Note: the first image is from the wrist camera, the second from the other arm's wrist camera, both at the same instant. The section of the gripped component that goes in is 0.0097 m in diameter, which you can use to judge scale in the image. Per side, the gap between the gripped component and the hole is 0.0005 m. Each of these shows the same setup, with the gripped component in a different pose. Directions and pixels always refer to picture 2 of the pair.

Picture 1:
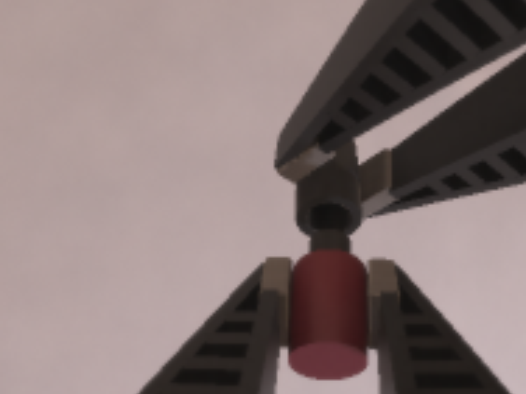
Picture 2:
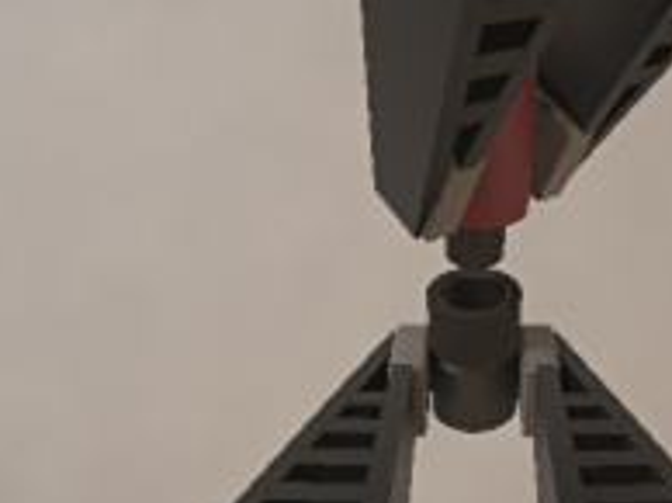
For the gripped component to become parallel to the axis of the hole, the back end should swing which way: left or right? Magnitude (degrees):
Left, 2 degrees
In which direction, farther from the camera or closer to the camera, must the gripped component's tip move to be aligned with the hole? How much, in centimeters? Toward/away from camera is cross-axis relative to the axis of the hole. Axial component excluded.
Farther, 0.01 cm
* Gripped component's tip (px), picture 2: (474, 255)

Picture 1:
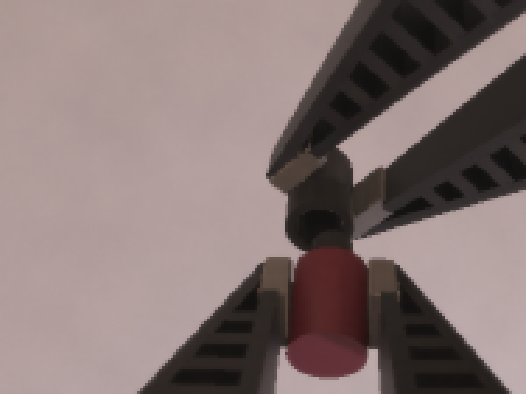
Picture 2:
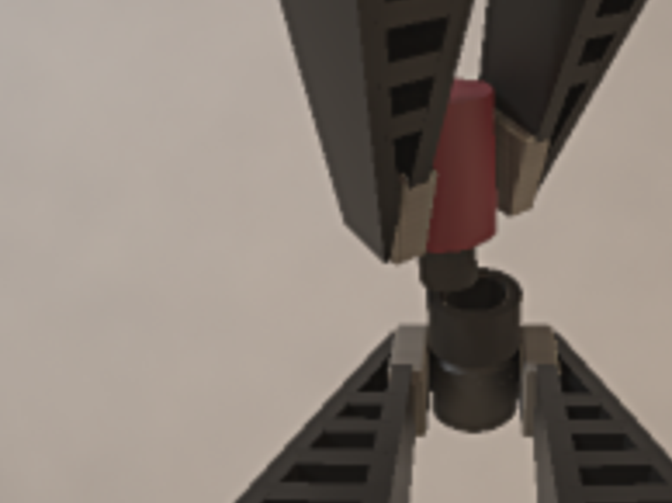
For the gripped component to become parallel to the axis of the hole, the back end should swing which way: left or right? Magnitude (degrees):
Right, 2 degrees
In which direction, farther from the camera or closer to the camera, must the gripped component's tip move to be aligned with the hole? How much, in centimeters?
Closer, 0.02 cm
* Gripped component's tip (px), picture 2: (448, 279)
